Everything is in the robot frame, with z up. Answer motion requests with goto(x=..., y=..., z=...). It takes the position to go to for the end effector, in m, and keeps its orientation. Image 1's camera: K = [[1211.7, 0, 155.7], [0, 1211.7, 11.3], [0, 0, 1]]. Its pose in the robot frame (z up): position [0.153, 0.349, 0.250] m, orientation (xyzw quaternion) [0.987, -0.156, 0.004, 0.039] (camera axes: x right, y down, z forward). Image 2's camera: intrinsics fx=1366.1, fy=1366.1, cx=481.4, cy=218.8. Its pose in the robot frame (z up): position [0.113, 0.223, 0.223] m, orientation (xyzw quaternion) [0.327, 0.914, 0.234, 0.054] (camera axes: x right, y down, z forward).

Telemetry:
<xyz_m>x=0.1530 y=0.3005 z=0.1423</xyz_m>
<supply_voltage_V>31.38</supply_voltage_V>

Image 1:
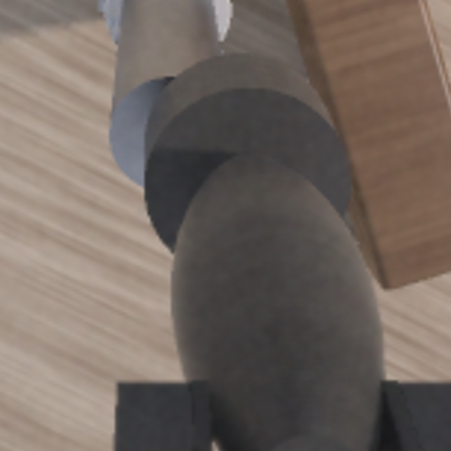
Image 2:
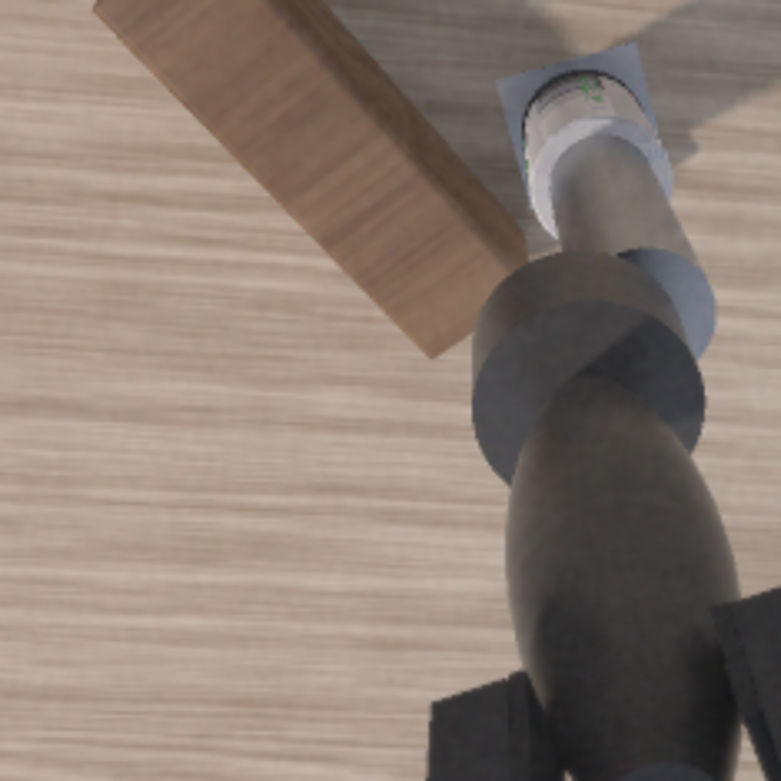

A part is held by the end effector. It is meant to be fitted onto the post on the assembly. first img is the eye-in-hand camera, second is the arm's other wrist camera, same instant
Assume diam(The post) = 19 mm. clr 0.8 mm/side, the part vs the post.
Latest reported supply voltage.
31.38 V
